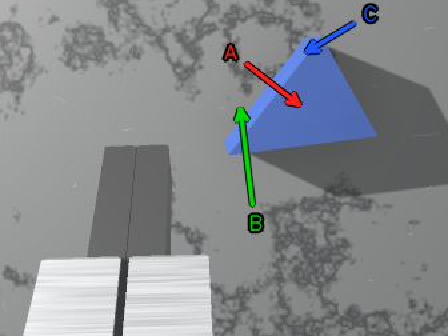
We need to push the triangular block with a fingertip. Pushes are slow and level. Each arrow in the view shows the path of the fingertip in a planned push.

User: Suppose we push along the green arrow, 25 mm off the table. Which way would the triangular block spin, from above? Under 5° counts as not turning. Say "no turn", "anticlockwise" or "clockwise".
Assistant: clockwise
